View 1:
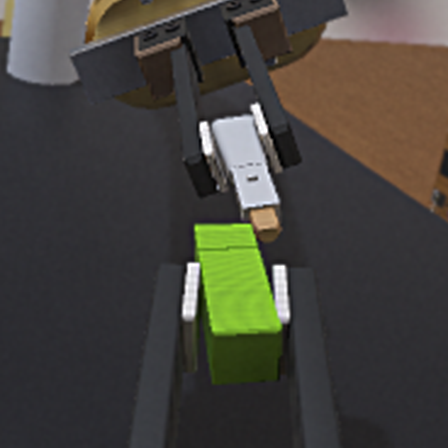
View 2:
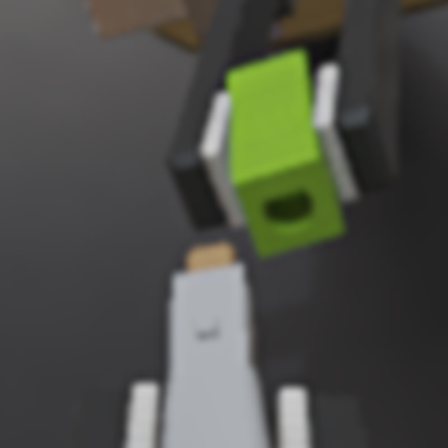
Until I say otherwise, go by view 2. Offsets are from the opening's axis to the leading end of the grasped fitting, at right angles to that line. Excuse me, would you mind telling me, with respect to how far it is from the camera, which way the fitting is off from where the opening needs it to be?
Too far from the camera
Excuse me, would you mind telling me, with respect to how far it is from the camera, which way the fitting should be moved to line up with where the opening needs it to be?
Nearer the camera
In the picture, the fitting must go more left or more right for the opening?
More right
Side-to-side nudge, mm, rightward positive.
9.5 mm
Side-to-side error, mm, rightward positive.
-9.5 mm
